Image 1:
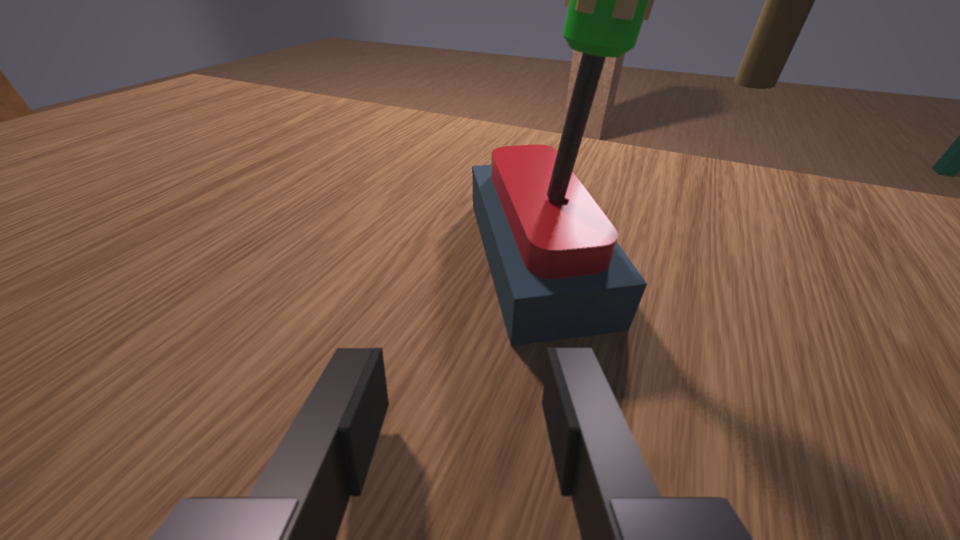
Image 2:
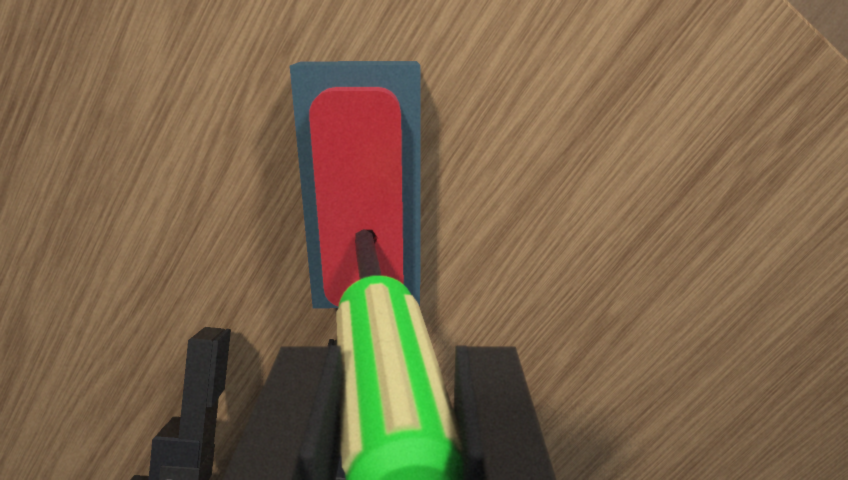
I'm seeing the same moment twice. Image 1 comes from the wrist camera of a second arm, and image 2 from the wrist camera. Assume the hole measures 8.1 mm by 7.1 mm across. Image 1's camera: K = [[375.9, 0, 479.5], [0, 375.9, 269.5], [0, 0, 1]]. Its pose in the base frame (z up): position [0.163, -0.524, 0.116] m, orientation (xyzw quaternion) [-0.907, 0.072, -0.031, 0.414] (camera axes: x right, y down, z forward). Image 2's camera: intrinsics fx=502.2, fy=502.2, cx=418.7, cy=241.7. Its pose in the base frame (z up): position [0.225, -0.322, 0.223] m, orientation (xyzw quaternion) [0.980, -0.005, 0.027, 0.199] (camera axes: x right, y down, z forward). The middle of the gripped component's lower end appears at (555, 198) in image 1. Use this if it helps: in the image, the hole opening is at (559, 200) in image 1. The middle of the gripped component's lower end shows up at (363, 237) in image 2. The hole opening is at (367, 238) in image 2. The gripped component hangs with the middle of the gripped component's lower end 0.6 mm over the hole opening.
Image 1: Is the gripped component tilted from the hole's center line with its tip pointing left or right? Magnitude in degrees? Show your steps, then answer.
Tip at (555, 198)
50 mm back along its center line: (593, 58)
If it were straight, that would be at (575, 58)
The difference has a component of 17.8 px right
At about 3.25 px/mm, that's 17.8 / 3.25 = 5.5 mm
Its tail end leans asin(5.5 / 50) = 6° that way, so its tip points left
=> left, 6°

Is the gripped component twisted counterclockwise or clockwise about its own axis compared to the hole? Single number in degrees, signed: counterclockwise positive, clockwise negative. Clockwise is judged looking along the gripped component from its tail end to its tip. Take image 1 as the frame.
24

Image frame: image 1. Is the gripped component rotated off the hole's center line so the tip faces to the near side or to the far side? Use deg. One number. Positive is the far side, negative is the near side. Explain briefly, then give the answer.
If it were straight, the gripped component would be seen about 60° from end-on
It's seen about 63° from end-on
Its tail end leans 63 - 60 = 3° to the far side, so its tip points to the near side
=> -3
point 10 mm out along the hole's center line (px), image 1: (562, 177)
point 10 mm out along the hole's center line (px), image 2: (366, 248)
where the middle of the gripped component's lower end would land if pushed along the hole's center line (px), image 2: (363, 236)
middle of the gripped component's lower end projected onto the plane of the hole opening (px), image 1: (554, 199)

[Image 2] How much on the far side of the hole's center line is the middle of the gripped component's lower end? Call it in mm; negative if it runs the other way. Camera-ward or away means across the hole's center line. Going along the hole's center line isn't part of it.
-0.6
